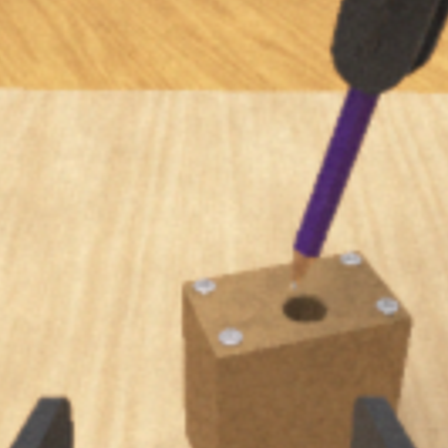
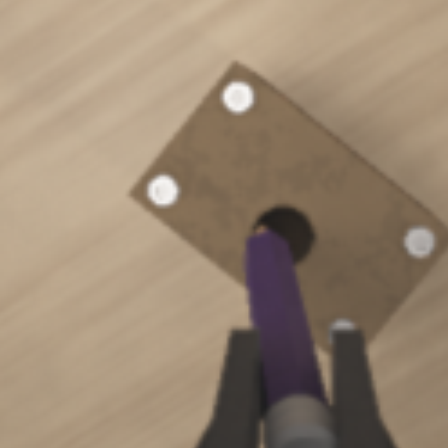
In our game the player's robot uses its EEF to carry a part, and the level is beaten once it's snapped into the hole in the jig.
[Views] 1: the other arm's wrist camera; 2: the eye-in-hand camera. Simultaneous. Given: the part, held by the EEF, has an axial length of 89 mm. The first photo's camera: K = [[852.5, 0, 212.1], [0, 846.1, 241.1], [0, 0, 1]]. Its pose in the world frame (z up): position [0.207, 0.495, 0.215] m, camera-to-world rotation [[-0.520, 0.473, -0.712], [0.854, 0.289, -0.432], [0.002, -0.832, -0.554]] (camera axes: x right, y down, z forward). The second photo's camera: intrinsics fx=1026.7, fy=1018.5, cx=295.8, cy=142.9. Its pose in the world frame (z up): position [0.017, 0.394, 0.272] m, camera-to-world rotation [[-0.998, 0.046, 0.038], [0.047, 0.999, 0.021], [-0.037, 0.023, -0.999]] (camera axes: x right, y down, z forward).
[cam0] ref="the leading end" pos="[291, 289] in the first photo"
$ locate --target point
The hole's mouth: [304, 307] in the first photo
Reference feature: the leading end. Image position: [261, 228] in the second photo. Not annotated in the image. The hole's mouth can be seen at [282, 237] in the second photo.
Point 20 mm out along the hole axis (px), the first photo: [309, 250]
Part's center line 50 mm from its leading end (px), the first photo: [348, 134]
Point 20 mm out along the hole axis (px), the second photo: [277, 249]
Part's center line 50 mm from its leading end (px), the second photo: [279, 327]
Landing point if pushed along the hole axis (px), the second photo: [264, 224]
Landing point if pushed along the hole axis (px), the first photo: [290, 311]
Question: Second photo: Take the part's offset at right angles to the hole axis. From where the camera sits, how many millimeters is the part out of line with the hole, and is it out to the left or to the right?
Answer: 3.8 mm, to the left
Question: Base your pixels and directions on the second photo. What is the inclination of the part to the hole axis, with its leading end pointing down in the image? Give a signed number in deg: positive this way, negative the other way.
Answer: -11
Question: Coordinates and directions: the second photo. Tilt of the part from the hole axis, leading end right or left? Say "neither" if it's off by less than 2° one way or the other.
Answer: Left
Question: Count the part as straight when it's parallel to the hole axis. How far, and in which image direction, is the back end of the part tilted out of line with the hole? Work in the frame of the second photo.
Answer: 7° to the right
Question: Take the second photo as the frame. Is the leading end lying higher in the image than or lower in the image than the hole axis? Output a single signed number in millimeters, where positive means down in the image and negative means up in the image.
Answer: -2.6
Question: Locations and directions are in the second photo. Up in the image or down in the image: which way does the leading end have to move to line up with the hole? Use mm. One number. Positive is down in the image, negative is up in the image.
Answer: 2.6
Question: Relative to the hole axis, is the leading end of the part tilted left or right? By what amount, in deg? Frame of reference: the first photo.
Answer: Left, 13°
